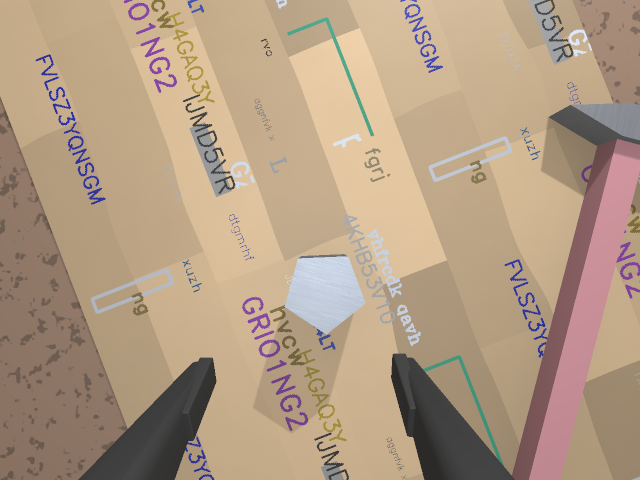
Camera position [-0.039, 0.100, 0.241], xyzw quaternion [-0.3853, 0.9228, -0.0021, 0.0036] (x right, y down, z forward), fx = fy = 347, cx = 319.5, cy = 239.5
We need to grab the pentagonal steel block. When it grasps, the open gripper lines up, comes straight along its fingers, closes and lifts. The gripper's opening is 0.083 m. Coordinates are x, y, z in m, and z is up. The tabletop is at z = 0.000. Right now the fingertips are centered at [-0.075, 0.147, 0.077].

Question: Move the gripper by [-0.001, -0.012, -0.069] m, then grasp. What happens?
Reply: It slips out as the fingers close.

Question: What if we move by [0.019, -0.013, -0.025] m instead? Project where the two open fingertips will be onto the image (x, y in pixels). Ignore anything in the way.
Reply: [221, 310] and [373, 307]

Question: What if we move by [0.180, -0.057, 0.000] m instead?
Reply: [35, 13] and [209, 9]

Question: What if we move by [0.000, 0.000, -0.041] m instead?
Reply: [236, 344] and [377, 341]

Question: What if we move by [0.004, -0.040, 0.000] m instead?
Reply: [269, 303] and [445, 300]

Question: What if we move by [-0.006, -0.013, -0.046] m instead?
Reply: [260, 334] and [398, 331]

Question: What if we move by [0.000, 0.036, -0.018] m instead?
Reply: [177, 405] and [336, 402]

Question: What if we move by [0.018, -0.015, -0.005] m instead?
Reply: [214, 318] and [385, 315]

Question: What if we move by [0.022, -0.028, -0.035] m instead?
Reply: [241, 285] and [386, 282]
